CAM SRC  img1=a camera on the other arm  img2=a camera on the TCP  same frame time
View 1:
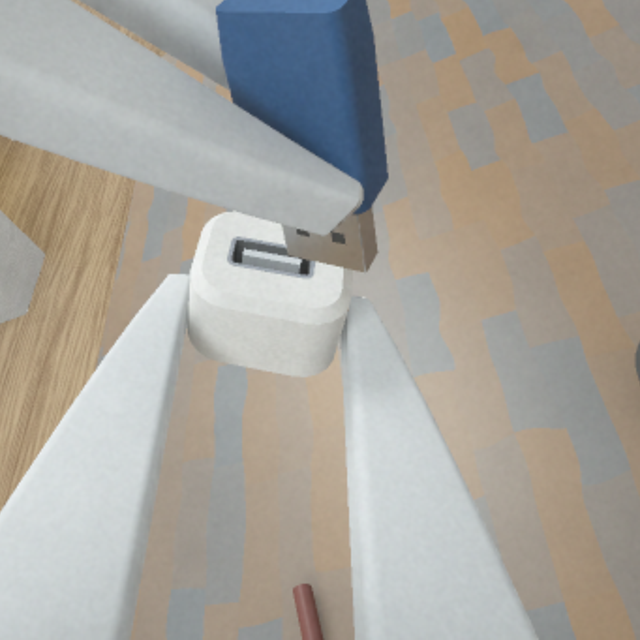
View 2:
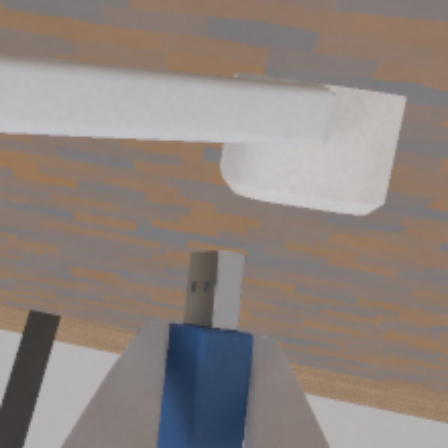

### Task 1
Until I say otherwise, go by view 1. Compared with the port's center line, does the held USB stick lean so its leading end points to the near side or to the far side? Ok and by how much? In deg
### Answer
2° to the near side
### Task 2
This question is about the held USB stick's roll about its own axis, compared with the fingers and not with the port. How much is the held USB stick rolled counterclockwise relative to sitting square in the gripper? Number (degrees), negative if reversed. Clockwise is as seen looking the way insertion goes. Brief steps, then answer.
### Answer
Across its leading end, its midline runs from (294, 246) to (372, 263)
Square in the fingers, that would run from (290, 256) to (375, 252)
So it's rolled about 20° clockwise
Answer: -20
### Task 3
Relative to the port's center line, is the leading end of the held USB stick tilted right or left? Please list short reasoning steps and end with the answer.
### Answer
Leading end at (332, 254)
30 mm back along its center line: (299, 64)
If it were straight, that would be at (377, 72)
The difference has a component of 78.6 px left
At about 8.84 px/mm, that's 78.6 / 8.84 = 8.9 mm
Its back end leans asin(8.9 / 30) = 17° that way, so its leading end points right
Answer: Right
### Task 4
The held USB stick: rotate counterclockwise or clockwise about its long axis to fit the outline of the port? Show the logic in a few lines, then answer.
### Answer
Across its leading end, its midline runs from (294, 246) to (372, 263)
Matched to the port, that would run from (290, 256) to (375, 253)
So it's rolled about 20° clockwise
Answer: Counterclockwise
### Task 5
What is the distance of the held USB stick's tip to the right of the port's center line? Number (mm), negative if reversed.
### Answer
8.8
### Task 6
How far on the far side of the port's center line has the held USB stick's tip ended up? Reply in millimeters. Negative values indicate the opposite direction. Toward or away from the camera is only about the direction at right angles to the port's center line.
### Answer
-8.4
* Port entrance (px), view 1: (271, 257)
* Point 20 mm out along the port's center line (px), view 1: (287, 163)
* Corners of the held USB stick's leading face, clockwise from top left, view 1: (301, 236), (378, 252), (366, 274), (287, 256)
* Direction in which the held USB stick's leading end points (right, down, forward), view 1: [0.22, 0.79, 0.57]
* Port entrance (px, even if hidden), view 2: (292, 194)
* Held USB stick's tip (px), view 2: (216, 252)
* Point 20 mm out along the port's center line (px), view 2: (267, 324)
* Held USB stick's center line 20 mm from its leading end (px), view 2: (203, 378)
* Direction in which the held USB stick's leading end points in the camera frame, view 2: [0.11, -0.99, 0.11]
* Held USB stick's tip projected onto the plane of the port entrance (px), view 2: (229, 178)
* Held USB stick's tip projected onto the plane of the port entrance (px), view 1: (318, 308)
